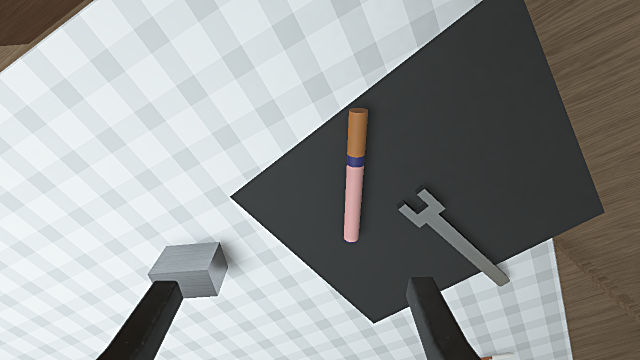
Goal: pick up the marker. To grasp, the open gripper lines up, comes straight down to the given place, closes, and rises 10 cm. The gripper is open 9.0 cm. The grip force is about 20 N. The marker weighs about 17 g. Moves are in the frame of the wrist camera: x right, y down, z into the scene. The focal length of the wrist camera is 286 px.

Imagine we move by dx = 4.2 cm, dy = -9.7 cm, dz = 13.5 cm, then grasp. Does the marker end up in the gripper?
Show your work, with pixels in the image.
Open fingertips: [305, 118] and [408, 117]
Their height above the table: 0.5 cm
Way in: clear.
The fingers overlap it by 1.1 cm from their tips.
Width at the pads: 1.5 cm
Once gripped, the pads press on it head-on.
Weight: about 17 g
Center of mass: [354, 181], 6.2 cm horizontally from the middle of where it's gripped
The pads can hold that.
Answer: Yes.
